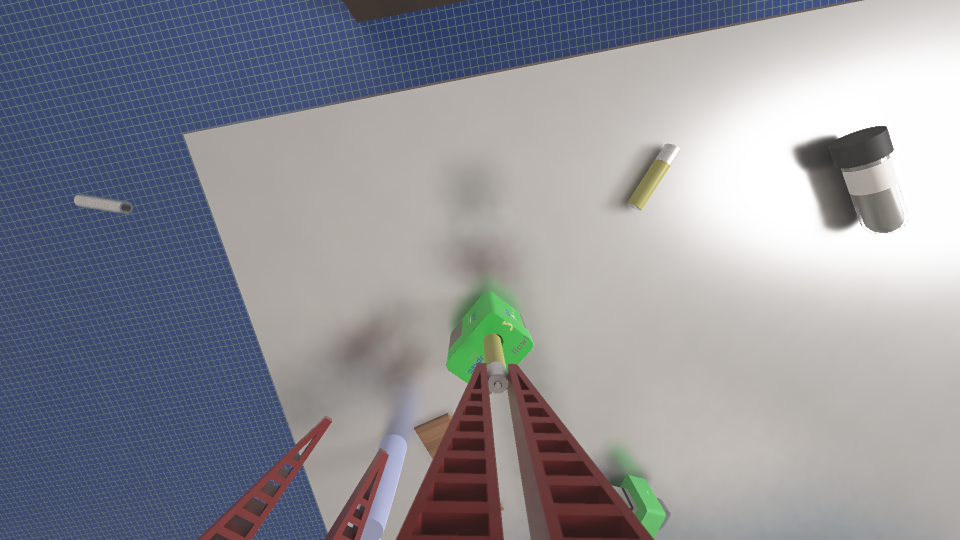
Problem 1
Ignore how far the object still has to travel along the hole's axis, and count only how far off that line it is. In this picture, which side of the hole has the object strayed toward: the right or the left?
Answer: It has strayed toward the left.
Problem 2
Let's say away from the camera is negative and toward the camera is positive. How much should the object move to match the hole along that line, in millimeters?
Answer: -5.0 mm
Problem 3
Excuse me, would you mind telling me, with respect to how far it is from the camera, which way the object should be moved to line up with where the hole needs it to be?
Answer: Farther from the camera
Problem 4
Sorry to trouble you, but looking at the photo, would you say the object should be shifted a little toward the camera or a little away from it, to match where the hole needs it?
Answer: away
